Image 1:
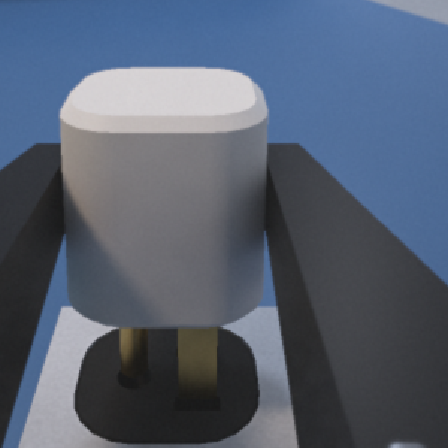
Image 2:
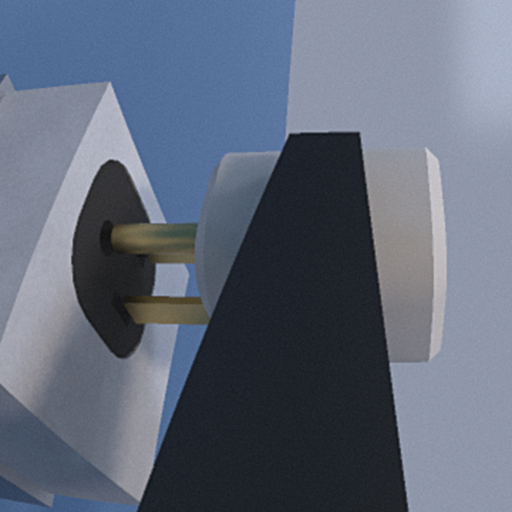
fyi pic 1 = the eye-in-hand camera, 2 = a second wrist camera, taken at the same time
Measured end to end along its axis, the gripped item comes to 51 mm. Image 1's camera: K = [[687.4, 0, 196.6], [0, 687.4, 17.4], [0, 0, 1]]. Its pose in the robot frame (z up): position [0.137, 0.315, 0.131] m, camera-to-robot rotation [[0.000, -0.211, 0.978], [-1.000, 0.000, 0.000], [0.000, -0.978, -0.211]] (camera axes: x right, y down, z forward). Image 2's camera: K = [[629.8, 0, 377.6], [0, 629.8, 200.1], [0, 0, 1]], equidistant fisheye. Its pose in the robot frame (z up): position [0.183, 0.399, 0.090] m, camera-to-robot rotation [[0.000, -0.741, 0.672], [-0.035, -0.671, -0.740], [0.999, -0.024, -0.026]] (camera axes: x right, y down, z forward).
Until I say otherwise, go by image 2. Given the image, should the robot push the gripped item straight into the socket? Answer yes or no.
Yes. It's lined up and straight, so guide it straight in.
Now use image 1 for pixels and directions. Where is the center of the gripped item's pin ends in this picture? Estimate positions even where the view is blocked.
(168, 370)
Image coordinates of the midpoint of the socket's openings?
(167, 376)
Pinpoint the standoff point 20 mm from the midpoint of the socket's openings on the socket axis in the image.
(166, 274)
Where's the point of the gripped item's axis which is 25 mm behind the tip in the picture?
(166, 240)
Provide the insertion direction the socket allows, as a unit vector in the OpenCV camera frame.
[0.00, 0.98, 0.21]
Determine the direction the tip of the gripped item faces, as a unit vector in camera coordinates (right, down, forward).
[0.00, 0.98, 0.21]
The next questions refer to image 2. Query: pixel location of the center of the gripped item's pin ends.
(126, 261)
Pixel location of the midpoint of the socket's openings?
(120, 260)
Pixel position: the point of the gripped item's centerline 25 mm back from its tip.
(271, 260)
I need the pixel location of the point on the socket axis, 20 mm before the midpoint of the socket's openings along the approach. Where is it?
(232, 260)
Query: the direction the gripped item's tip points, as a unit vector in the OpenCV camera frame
[-1.00, 0.02, 0.02]
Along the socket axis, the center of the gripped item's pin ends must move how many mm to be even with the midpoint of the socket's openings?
1.3 mm
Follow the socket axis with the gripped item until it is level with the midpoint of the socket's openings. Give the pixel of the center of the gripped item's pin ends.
(120, 260)
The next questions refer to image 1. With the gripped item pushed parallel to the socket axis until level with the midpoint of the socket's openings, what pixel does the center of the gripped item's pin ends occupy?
(168, 376)
